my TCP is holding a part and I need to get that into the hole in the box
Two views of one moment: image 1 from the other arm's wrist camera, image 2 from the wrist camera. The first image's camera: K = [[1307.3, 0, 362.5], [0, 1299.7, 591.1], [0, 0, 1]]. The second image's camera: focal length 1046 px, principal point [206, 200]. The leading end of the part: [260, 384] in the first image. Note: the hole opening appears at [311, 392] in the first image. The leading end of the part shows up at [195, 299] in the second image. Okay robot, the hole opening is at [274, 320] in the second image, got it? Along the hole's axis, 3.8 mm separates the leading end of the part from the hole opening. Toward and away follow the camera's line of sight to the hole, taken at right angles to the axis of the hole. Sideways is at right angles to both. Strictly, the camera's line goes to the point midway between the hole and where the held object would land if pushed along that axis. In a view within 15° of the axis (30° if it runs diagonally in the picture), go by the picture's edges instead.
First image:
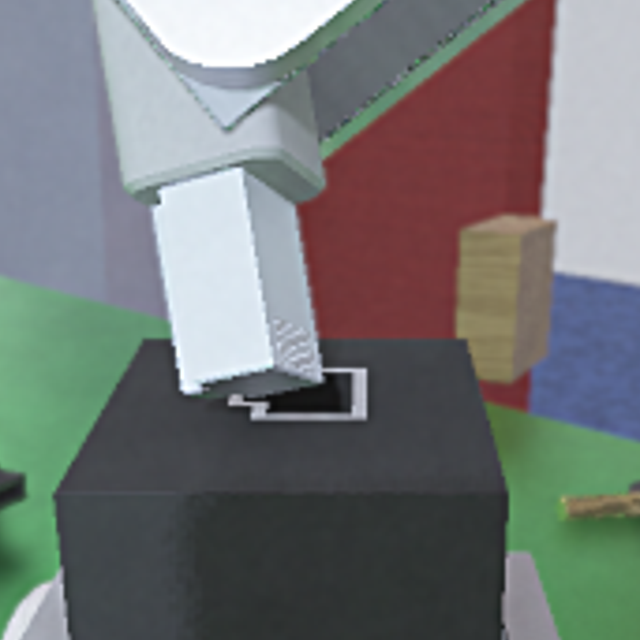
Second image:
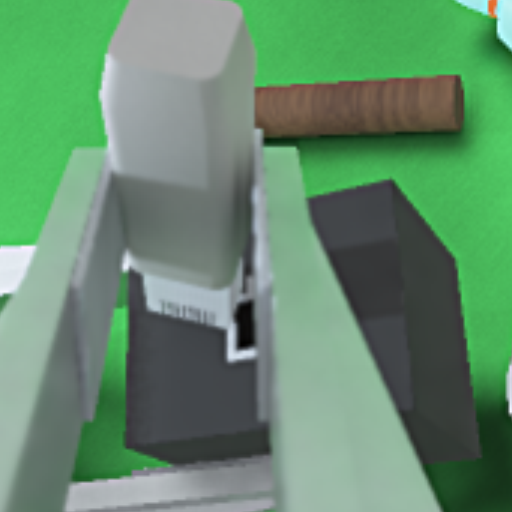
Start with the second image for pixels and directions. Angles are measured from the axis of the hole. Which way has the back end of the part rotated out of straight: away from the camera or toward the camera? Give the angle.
Toward the camera, 14°

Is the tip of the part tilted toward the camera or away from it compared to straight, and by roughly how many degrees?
Away from the camera, 14°

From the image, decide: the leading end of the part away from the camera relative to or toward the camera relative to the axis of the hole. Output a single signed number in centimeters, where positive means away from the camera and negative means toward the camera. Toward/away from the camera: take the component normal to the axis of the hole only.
1.0

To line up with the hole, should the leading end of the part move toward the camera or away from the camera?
toward

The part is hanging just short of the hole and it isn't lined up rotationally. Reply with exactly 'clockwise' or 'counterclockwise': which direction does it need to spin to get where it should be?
counterclockwise

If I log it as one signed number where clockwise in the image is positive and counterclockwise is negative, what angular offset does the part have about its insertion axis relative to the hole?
15°

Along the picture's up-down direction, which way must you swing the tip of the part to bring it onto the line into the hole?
Upward

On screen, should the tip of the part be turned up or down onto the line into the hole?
up
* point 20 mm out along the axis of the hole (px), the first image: [307, 150]
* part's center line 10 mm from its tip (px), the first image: [239, 257]
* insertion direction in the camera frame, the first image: [0.00, 0.90, 0.44]
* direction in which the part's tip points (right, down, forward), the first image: [0.16, 0.99, 0.00]
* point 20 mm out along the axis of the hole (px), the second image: [207, 272]
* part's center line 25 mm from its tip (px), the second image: [187, 195]
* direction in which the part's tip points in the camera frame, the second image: [0.03, 0.57, 0.82]
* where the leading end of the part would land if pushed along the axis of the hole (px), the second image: [207, 307]
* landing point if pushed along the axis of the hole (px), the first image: [262, 430]

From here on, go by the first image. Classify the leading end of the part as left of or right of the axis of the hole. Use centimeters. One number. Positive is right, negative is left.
-0.4

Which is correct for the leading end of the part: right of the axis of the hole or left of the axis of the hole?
left
